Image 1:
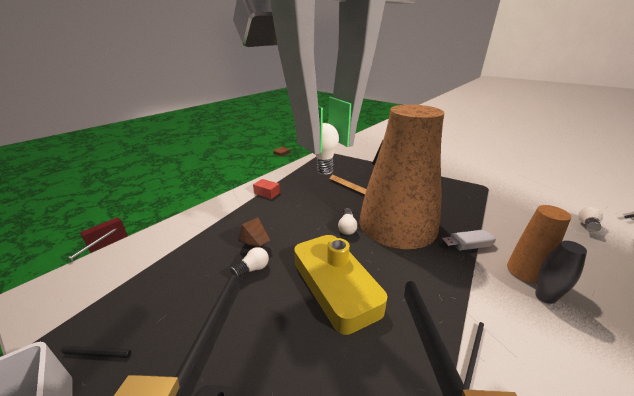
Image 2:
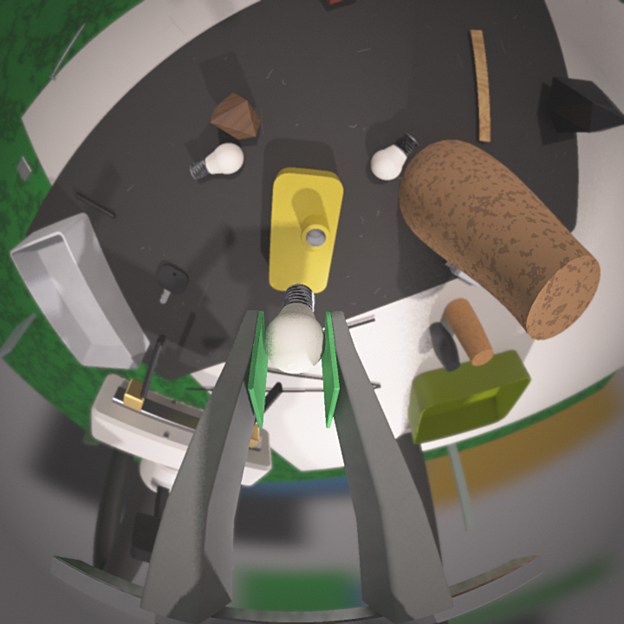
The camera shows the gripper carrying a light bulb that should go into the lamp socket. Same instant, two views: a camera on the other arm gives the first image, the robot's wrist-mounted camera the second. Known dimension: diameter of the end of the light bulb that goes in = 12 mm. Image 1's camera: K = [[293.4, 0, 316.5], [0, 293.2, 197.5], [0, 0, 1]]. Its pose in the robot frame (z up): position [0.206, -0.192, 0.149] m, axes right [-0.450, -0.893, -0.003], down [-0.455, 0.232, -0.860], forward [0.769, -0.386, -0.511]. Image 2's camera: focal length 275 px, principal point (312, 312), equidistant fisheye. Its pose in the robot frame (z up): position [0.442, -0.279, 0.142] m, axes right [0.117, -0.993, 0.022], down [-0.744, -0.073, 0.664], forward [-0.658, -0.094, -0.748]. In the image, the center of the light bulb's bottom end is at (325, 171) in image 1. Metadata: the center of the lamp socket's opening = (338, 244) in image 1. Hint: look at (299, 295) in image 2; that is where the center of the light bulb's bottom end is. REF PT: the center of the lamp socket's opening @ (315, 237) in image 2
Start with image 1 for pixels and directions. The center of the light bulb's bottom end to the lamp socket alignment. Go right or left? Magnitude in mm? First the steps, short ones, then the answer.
Leading end at (325, 171), lamp socket at (338, 244)
Gap along the axis ≈ 67.1 mm
Pushed straight in, it lands at (324, 243)
Its miss has a component of 14.2 px left
Scale that way ≈ 1.19 px/mm
Offset = 14.2 / 1.19 = 11.9 mm
Final answer: 11.9 mm right

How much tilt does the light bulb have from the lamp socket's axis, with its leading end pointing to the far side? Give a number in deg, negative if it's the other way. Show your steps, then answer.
If it were straight, the light bulb would be seen about 65° from end-on
It's seen about 63° from end-on
Its rear end leans 65 - 63 = 2° to the near side, so its leading end points to the far side
Final answer: 2

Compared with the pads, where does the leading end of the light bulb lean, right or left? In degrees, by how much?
4° right
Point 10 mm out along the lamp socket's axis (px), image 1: (338, 235)
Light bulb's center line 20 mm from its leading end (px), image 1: (324, 145)
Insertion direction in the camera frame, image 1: [0.00, 0.86, 0.51]
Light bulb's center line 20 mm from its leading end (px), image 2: (295, 331)
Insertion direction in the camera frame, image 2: [-0.02, -0.66, 0.75]
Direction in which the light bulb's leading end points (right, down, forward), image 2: [0.03, -0.66, 0.75]
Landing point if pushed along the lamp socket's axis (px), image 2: (301, 226)

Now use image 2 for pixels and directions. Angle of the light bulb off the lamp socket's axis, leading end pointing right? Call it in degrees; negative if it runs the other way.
3

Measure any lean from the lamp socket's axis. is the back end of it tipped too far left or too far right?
left
